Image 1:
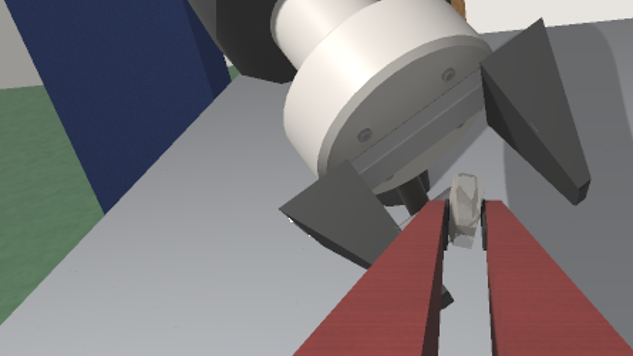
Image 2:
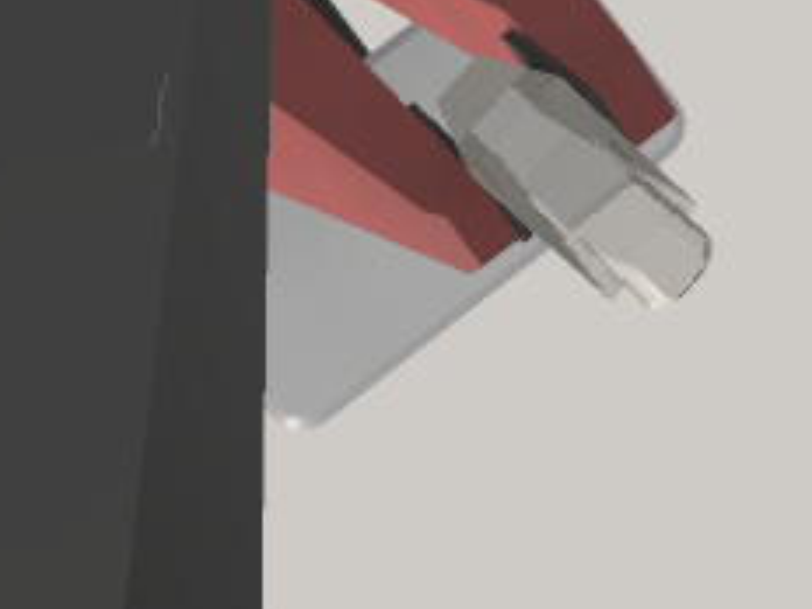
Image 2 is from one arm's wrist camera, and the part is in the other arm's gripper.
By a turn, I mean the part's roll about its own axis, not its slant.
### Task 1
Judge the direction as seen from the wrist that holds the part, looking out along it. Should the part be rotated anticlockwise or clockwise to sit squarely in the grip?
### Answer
Anticlockwise

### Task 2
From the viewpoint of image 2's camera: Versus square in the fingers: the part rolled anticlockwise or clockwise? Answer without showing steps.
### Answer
Anticlockwise

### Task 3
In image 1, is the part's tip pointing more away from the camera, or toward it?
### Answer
Away
